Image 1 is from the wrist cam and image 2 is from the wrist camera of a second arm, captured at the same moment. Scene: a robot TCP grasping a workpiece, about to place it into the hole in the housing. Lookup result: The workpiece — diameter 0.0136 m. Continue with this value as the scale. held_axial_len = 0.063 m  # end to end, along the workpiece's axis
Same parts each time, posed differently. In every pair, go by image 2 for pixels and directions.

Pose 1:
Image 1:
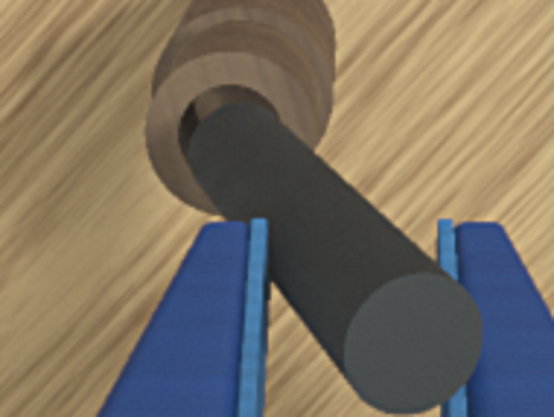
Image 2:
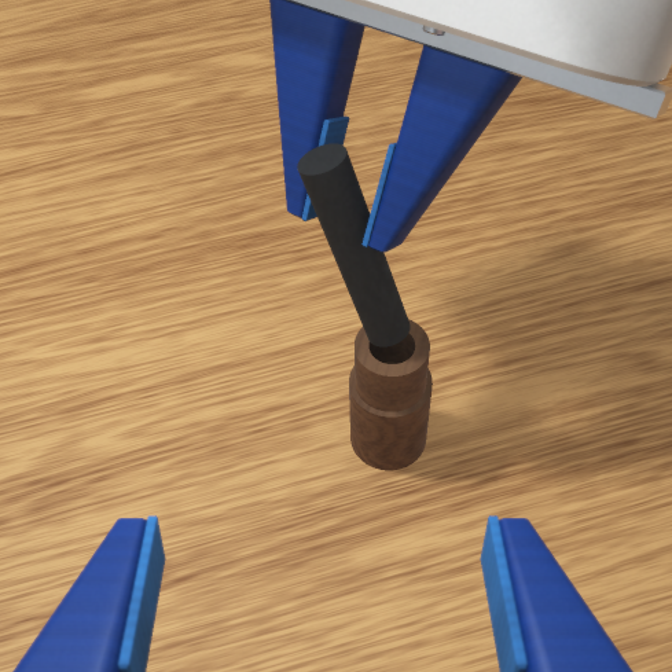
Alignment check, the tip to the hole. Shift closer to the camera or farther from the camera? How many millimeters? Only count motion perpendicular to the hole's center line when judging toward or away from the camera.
closer, 1.1 mm
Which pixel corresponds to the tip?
[388, 330]
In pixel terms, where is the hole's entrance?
[392, 345]
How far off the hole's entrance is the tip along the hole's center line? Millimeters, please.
5.9 mm

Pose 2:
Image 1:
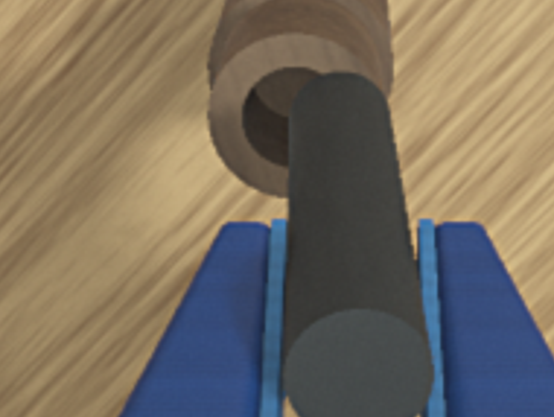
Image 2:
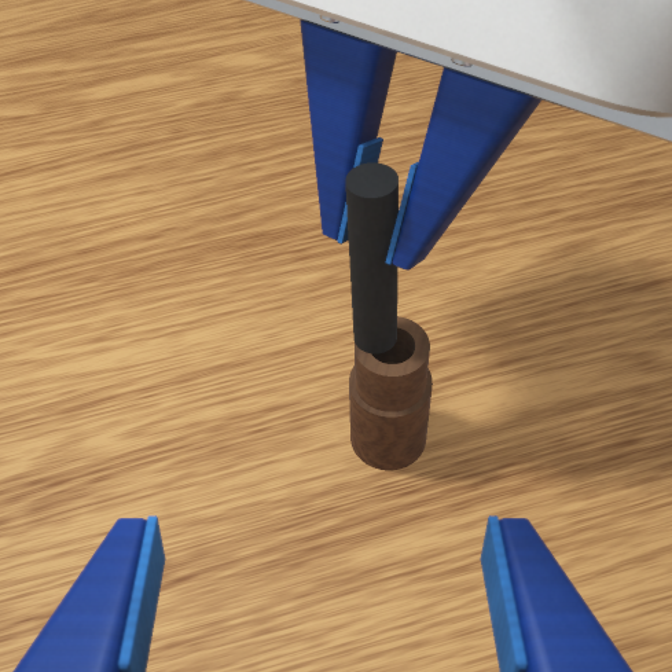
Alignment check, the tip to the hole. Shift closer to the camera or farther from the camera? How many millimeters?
closer, 2.9 mm
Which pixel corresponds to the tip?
[375, 336]
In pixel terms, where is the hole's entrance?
[392, 345]
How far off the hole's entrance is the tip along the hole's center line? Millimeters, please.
0.4 mm

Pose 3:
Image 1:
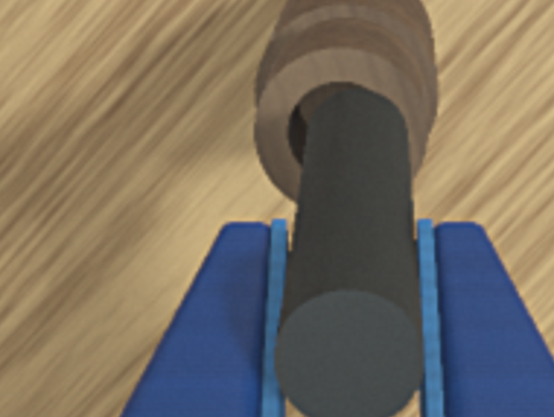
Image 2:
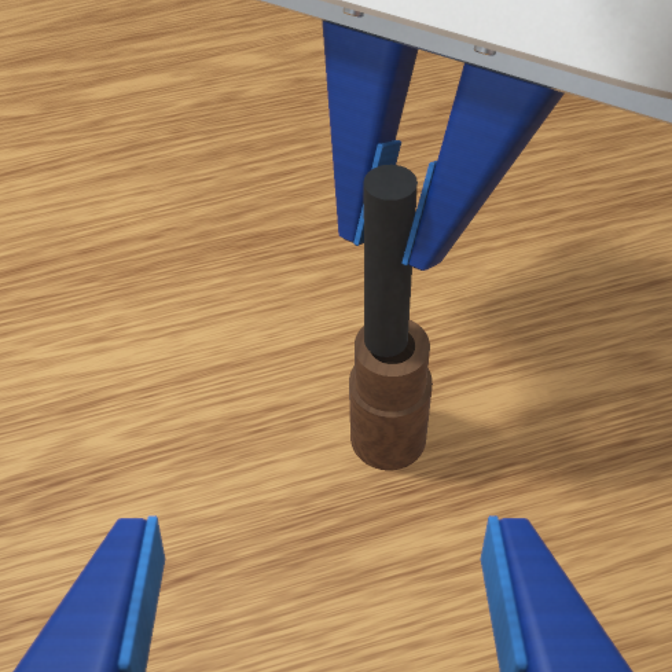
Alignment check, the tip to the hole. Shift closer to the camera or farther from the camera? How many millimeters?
closer, 1.3 mm
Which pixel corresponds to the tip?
[386, 339]
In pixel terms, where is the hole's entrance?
[392, 345]
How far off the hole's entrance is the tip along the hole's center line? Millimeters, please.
1.1 mm

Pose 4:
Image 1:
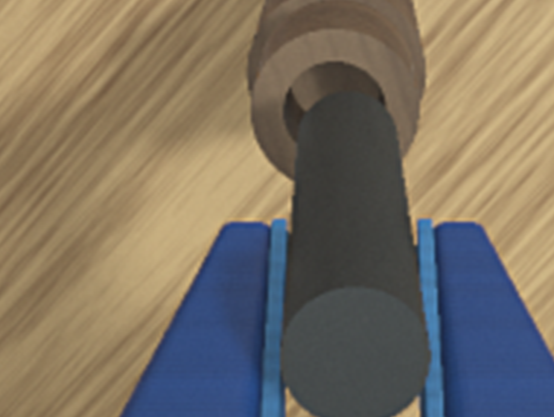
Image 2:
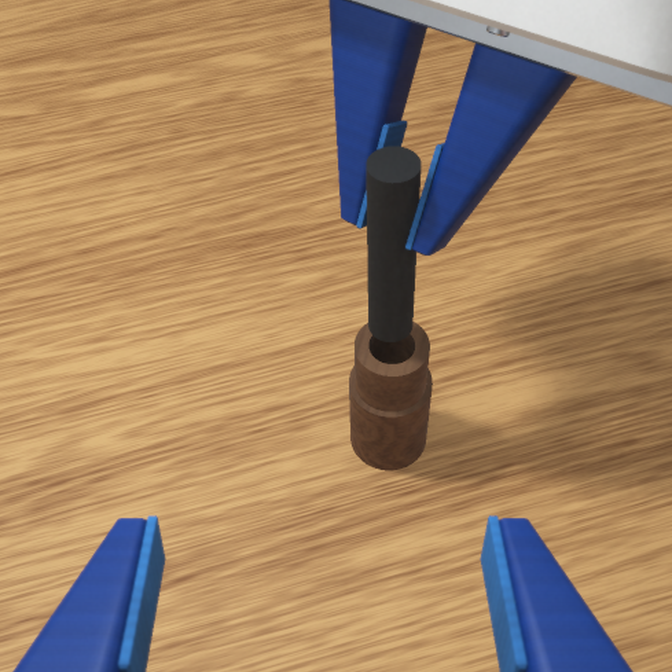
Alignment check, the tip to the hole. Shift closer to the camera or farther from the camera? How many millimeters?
closer, 2.4 mm
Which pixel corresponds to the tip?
[390, 324]
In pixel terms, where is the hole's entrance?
[392, 345]
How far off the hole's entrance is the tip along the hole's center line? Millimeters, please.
7.3 mm

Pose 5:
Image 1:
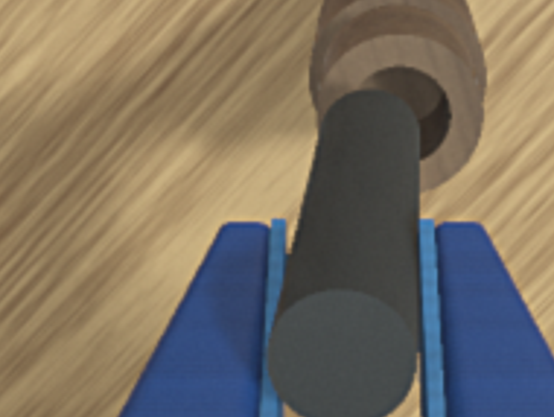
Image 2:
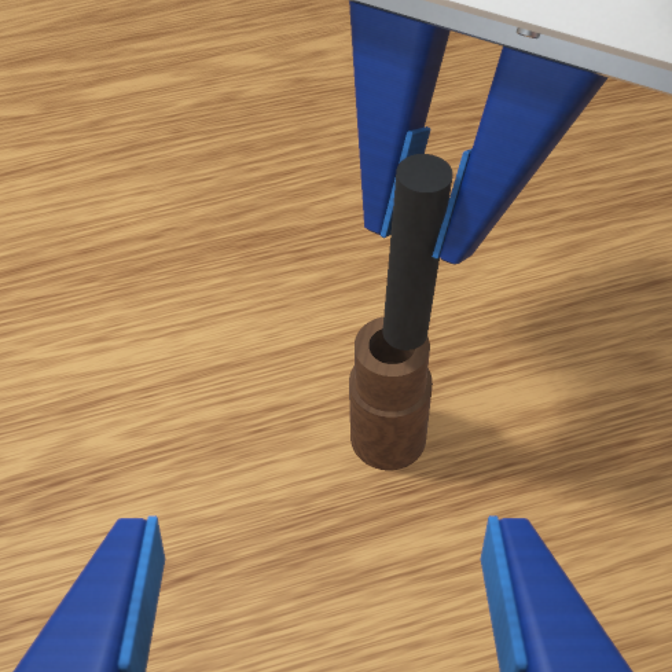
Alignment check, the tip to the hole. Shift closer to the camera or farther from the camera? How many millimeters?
farther, 1.7 mm
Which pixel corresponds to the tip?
[405, 332]
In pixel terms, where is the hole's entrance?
[392, 345]
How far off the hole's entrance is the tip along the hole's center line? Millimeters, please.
9.2 mm
